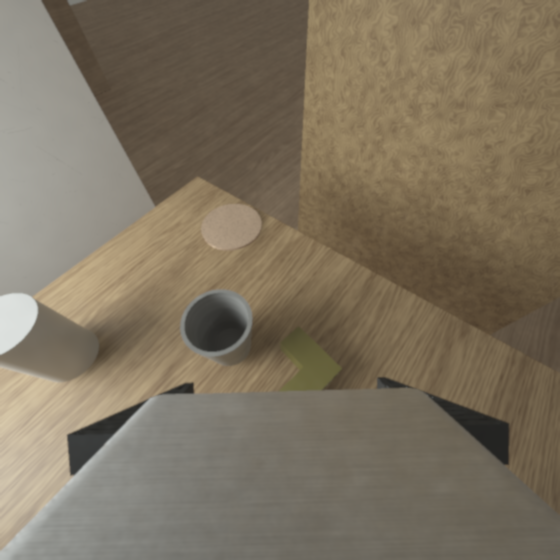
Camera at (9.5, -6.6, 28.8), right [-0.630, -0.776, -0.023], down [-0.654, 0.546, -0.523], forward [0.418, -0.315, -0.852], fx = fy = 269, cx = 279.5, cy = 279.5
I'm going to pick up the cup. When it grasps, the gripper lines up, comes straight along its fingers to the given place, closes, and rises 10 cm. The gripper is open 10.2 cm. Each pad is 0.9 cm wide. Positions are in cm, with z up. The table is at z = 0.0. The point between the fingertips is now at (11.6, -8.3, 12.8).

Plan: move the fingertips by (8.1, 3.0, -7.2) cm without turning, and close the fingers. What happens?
It slips out as the fingers close.

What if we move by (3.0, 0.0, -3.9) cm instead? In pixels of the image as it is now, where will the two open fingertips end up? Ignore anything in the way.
(189, 365) and (329, 361)

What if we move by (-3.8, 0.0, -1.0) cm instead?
(235, 451) and (427, 447)

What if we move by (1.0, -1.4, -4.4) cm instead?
(222, 376) and (361, 372)

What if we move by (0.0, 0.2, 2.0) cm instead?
(177, 386) and (385, 380)

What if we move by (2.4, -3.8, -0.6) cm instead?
(228, 322) and (383, 318)

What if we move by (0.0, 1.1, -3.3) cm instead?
(195, 409) and (351, 405)

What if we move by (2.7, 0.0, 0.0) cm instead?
(171, 352) and (341, 347)

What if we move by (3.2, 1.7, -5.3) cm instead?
(174, 383) and (309, 379)
